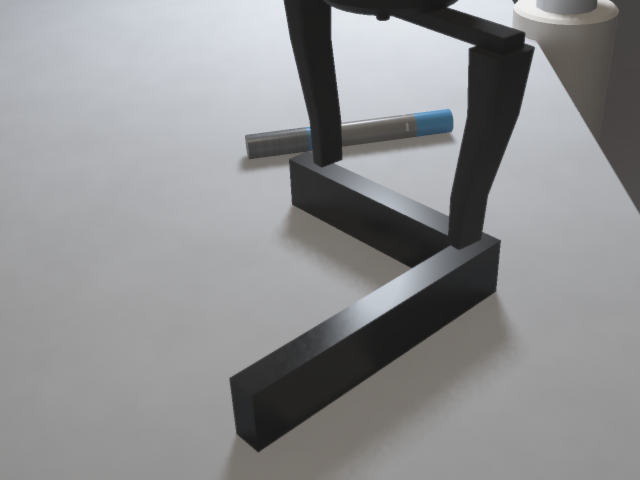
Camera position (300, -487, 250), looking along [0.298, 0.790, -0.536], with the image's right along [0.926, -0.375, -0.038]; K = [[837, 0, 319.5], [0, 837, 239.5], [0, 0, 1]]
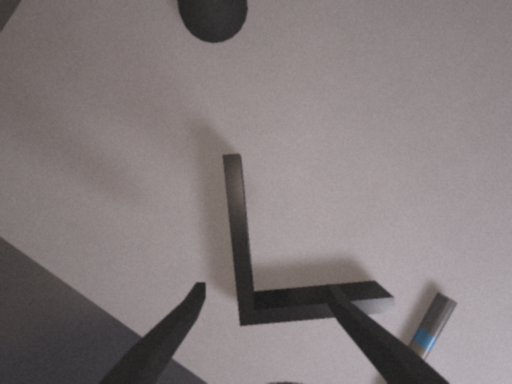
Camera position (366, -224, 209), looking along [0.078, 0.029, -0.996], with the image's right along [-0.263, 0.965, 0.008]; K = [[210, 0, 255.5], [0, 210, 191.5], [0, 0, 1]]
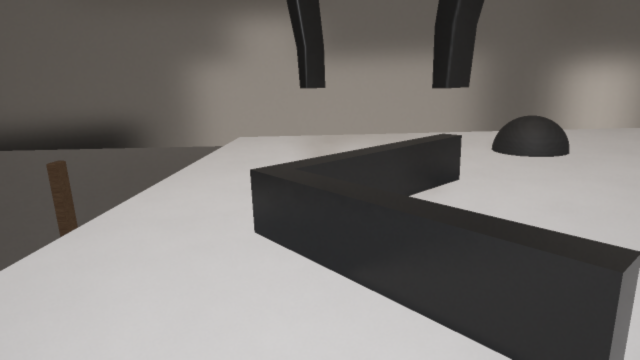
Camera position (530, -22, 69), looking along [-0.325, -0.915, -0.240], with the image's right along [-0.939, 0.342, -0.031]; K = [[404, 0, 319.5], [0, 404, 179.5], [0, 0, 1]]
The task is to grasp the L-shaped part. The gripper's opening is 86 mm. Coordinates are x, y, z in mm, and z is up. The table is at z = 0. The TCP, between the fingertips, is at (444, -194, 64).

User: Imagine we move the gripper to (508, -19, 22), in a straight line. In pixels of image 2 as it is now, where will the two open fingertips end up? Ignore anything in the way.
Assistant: (376, 372) and (465, 373)

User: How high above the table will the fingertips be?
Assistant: 22 mm

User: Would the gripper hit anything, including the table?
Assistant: No

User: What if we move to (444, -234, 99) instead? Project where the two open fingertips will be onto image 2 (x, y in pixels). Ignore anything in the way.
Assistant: (120, 308) and (278, 310)

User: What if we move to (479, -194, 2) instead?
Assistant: (211, 287) and (295, 289)

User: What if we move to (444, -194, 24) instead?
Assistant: (216, 266) and (310, 267)

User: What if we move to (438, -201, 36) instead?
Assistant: (207, 263) and (309, 265)
